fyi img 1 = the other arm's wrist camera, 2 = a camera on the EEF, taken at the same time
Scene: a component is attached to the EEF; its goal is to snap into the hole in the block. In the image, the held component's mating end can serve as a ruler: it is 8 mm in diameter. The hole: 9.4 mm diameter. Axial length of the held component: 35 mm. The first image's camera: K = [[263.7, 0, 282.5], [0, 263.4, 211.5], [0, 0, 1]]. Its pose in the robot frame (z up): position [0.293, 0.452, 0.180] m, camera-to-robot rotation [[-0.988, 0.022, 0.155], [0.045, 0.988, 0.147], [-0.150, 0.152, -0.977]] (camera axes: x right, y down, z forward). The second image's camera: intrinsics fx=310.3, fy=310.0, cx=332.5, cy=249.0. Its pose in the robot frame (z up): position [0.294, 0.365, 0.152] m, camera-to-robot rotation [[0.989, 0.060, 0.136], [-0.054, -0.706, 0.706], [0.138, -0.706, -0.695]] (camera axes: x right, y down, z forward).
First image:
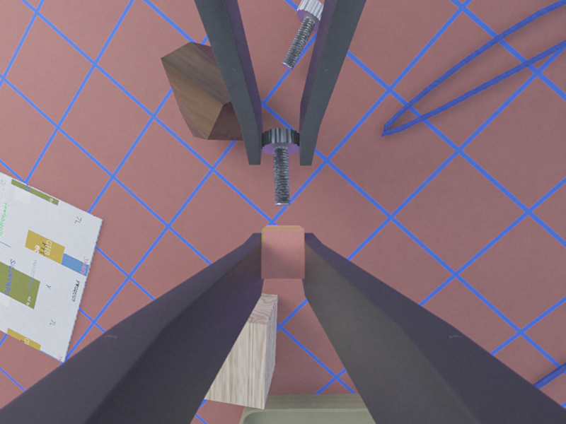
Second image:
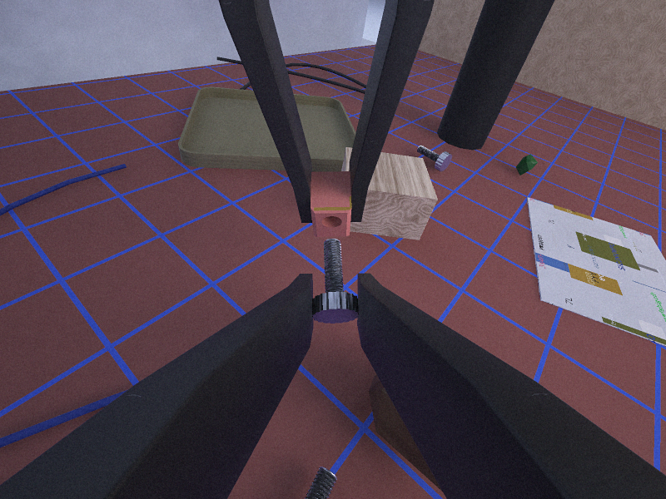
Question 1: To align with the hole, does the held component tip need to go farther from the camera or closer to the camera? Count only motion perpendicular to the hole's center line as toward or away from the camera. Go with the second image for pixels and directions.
closer
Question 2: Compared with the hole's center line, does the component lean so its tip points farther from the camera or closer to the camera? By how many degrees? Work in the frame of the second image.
farther, 1°
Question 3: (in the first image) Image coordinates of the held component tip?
[282, 205]
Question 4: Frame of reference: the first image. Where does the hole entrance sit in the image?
[282, 226]
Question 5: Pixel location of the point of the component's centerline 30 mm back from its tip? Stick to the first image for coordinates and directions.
[280, 145]
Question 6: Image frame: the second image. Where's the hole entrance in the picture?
[331, 222]
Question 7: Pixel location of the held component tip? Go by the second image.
[332, 242]
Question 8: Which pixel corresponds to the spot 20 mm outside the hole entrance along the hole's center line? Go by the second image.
[332, 260]
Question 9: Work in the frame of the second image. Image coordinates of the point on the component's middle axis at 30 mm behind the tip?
[335, 305]
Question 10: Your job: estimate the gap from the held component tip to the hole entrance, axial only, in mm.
10.3 mm
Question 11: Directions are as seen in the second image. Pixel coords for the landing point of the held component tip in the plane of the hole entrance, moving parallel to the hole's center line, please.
[331, 223]
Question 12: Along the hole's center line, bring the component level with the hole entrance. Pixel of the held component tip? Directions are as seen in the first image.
[282, 226]
